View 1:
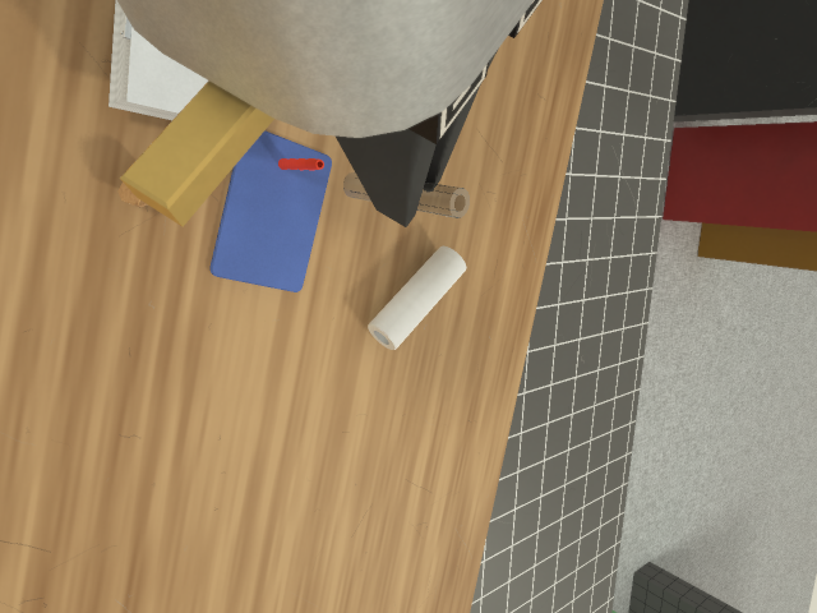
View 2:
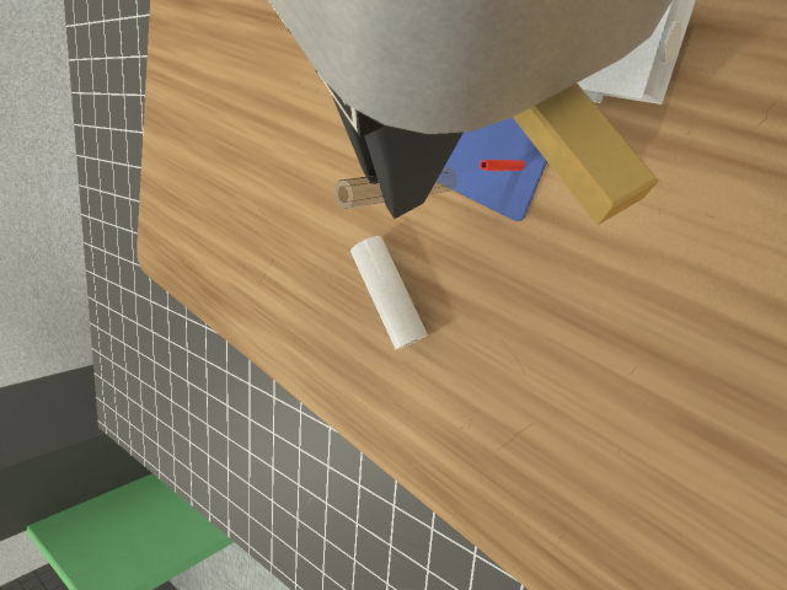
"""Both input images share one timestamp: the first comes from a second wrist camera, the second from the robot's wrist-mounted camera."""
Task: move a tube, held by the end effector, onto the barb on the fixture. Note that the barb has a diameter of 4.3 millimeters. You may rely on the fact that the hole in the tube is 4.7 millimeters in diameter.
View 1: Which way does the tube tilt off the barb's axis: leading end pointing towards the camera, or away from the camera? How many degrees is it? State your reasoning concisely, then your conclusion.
If it were straight, the tube would be seen about 34° from end-on
It's seen about 39° from end-on
Its back end leans 39 - 34 = 5° away from the camera, so its leading end points towards the camera
Answer: 5 degrees towards
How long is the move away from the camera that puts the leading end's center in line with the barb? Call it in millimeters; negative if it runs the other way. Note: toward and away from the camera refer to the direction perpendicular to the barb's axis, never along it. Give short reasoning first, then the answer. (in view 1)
View 1: leading end at (352, 184), barb at (320, 164)
View 2: leading end at (447, 179), barb at (483, 165)
Let g be the gap along the axis, d the offset away from view 1's camera, and s the offset downward in view 1
s ≈ 6.4 mm
In view 1 it looks 10.7 mm out along the axis: 0.51 g + 0.86 d - 0.03 s = 10.7
In view 2 it looks 4.8 mm across the axis (down is positive): 1.0 d - 0.08 s = 4.8
Solving: g = 12.4 mm, d = 5.3 mm
Answer: -5.3
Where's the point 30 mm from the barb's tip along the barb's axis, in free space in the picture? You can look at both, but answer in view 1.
(371, 164)
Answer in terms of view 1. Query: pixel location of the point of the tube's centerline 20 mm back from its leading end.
(393, 191)
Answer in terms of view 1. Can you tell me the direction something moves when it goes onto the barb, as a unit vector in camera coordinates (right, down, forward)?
[-0.63, -0.19, 0.75]
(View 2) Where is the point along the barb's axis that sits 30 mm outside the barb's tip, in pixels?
(433, 164)
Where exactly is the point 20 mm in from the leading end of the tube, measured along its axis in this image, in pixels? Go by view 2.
(408, 184)
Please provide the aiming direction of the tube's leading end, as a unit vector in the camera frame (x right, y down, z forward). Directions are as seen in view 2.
[0.70, -0.23, 0.67]
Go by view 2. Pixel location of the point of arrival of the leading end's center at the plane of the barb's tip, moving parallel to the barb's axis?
(467, 178)
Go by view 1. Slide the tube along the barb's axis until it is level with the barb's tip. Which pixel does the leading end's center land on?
(333, 183)
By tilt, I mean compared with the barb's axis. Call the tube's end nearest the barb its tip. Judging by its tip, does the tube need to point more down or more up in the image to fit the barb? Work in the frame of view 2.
down
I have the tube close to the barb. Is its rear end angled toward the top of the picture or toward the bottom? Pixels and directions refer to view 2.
Bottom
